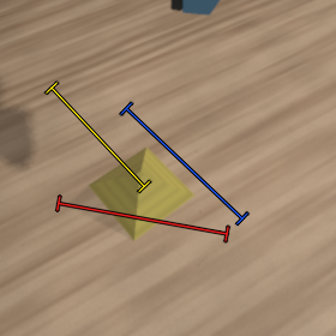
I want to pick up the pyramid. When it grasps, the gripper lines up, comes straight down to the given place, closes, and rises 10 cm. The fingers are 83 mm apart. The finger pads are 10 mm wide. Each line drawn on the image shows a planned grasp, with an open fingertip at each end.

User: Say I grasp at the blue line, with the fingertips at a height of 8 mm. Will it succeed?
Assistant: No
